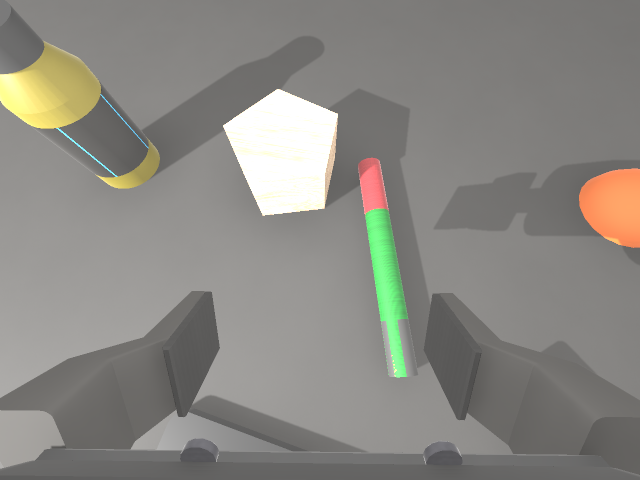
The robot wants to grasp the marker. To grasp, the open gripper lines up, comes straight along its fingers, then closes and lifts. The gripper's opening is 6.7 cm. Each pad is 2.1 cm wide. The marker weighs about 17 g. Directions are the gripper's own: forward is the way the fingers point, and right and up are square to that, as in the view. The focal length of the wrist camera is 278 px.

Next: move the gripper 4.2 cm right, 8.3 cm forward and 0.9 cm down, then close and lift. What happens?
It slips out of the fingers as they lift.

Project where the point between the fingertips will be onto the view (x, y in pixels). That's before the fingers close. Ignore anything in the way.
[391, 250]

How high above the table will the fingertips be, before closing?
1.9 cm

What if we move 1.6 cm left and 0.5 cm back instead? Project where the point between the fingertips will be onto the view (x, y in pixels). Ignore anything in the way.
[266, 331]

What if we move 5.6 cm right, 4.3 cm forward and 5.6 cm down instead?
[427, 361]
